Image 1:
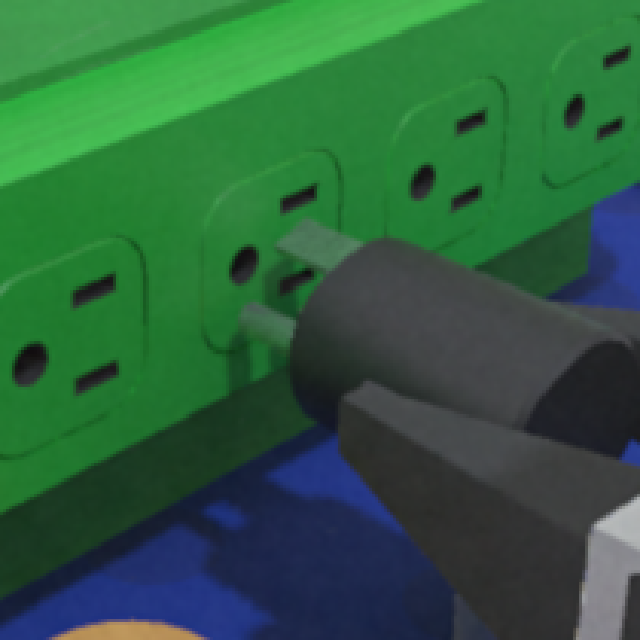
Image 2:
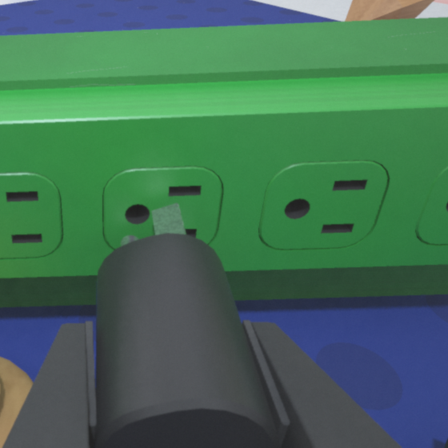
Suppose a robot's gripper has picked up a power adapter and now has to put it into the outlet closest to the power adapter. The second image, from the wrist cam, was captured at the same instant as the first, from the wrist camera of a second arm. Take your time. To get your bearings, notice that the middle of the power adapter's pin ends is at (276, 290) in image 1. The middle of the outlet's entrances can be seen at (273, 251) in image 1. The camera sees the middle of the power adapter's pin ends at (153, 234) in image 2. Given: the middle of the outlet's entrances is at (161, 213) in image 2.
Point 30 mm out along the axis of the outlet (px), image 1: (441, 325)
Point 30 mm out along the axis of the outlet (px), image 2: (186, 307)
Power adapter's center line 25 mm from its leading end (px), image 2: (165, 313)
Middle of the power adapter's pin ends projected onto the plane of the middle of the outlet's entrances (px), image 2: (151, 227)
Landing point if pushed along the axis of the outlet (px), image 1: (261, 284)
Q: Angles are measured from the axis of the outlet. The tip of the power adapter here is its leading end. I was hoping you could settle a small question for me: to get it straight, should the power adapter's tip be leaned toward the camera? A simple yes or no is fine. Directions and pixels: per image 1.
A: Yes
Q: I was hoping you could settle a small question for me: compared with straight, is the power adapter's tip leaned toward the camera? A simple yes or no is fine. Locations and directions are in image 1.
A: No
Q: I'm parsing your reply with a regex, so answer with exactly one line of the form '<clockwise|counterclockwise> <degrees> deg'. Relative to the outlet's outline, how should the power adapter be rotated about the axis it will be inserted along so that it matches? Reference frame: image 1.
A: clockwise 21 deg
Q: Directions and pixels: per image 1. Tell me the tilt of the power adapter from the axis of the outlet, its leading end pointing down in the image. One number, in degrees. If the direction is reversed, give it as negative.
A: -1
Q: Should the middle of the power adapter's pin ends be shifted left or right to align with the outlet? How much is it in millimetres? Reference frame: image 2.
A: Right, 3.2 mm
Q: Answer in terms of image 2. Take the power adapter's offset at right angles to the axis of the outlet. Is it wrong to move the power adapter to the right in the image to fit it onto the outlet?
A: No
